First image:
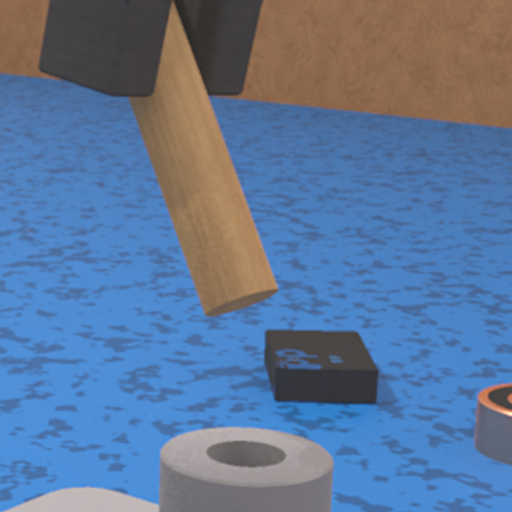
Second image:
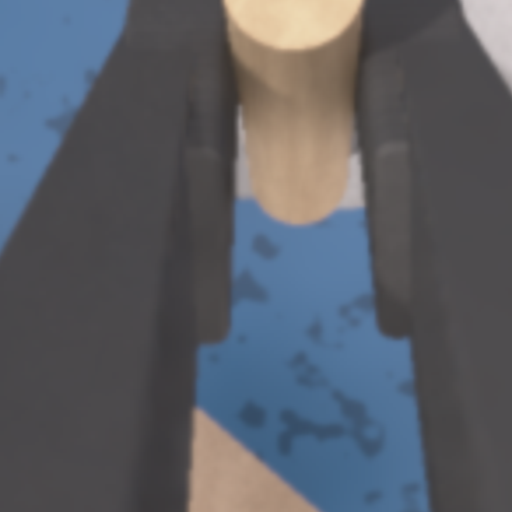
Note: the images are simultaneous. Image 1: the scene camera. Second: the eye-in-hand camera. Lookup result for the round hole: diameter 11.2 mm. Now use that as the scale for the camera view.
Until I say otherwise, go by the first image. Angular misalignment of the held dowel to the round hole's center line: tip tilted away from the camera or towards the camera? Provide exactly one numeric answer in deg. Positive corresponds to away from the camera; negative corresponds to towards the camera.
-22

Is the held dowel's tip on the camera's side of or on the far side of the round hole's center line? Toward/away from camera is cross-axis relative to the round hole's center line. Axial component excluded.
camera's side

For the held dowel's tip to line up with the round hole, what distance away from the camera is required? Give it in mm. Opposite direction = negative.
+2.9

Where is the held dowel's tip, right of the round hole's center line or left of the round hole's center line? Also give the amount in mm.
left, 1.4 mm

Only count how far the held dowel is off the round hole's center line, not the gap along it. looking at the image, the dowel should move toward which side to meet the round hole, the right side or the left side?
the right side
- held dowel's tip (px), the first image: (241, 303)
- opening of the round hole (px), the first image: (246, 453)
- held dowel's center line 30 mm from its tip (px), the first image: (170, 103)
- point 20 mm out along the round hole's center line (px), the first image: (251, 316)
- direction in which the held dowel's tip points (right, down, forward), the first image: [0.30, 0.93, -0.20]
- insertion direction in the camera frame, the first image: [0.01, 0.97, 0.24]
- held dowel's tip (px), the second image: (299, 175)
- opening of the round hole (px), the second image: (335, 113)
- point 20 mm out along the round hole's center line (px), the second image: (329, 162)
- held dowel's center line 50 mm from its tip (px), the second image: (294, 31)
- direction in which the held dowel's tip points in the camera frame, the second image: [0.01, 0.32, 0.95]
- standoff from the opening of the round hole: 22.6 mm
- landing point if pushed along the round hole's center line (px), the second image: (309, 119)
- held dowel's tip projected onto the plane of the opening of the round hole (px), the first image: (235, 460)

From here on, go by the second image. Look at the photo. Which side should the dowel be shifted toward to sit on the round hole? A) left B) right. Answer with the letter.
B

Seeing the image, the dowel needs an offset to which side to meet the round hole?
The right
